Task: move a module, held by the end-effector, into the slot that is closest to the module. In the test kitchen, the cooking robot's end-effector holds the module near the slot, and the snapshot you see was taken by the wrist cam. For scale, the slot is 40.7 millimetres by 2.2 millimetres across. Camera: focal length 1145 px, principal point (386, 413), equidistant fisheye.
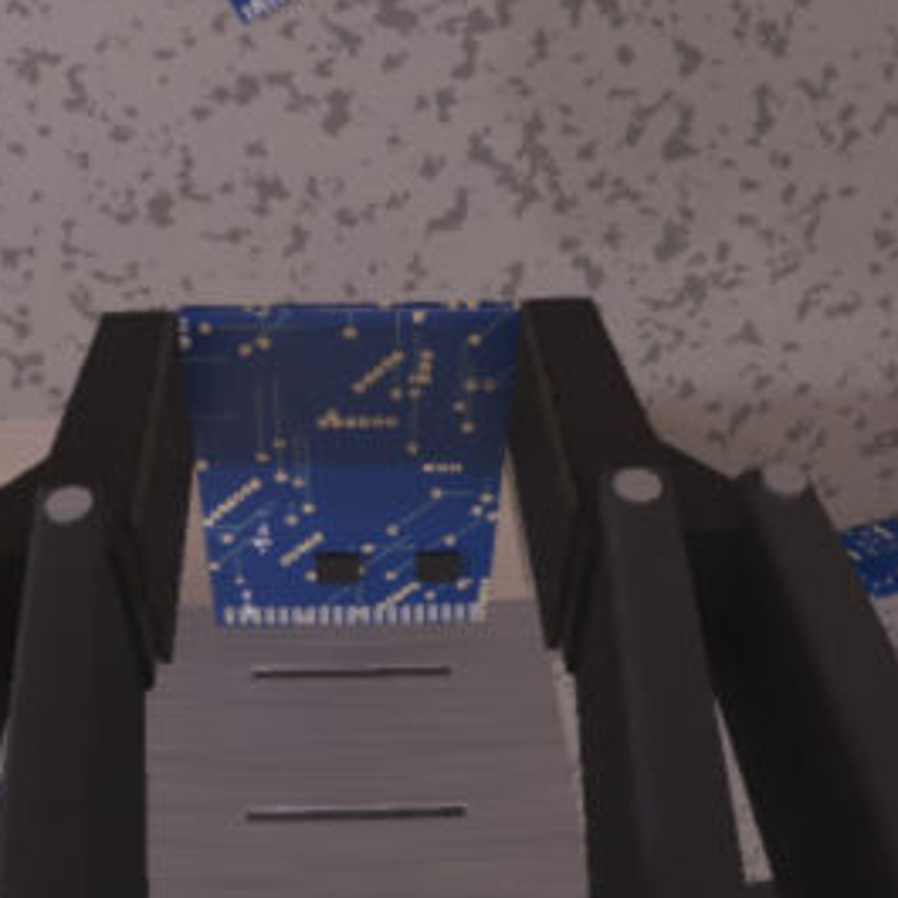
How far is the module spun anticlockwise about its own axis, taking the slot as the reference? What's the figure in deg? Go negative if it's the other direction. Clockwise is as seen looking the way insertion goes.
0
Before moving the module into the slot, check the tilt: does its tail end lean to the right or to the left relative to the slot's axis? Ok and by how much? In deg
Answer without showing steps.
0°
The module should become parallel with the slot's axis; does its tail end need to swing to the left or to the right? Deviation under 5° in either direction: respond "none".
none
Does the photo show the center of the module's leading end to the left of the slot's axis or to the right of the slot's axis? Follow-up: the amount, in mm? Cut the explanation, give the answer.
0.7 mm left
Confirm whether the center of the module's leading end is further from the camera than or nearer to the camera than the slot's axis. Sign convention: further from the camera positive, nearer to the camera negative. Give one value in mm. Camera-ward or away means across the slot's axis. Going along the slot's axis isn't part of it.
0.7
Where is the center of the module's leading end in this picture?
(351, 620)
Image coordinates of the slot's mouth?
(356, 813)
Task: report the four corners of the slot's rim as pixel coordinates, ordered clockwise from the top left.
(247, 809), (465, 804), (466, 814), (246, 819)
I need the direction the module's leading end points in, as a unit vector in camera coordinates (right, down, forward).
[-0.02, 0.77, 0.63]
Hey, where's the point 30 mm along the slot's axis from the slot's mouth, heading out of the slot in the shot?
(356, 722)
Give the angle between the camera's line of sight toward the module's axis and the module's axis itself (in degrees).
40
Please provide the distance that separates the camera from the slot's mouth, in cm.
21.7 cm
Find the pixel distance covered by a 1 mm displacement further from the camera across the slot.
4.6
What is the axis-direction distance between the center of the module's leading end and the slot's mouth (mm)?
55.5
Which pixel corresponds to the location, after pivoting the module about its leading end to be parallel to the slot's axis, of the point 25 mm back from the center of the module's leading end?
(350, 499)
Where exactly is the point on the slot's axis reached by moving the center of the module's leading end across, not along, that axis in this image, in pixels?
(356, 624)
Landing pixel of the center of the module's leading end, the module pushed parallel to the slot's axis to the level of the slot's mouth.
(352, 810)
